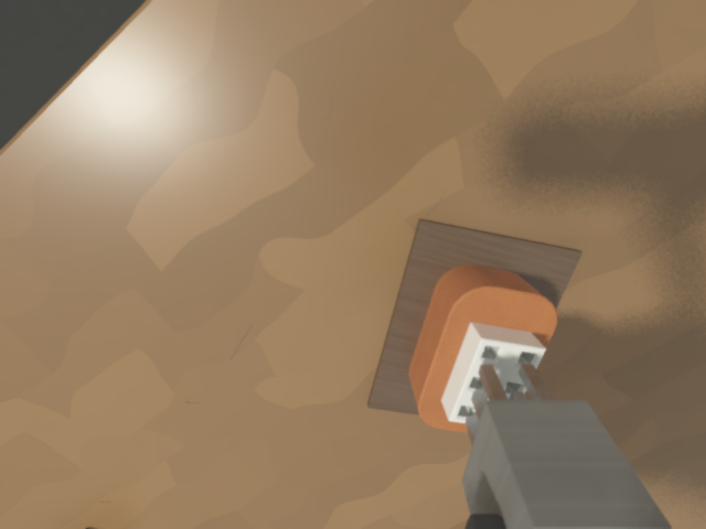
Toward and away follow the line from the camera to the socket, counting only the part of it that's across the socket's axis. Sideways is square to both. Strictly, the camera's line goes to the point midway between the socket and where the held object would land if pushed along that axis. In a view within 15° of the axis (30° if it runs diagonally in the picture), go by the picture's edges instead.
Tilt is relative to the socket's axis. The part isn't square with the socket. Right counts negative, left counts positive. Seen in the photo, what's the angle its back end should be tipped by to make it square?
-6°

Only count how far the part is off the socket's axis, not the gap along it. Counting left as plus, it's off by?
1.1 mm

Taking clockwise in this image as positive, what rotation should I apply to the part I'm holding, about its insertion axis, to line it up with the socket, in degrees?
+12°

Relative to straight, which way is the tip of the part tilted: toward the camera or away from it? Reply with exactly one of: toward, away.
toward

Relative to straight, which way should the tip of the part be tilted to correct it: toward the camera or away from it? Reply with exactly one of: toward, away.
away

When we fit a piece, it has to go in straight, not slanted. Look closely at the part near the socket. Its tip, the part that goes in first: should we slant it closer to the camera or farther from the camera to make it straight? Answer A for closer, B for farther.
B
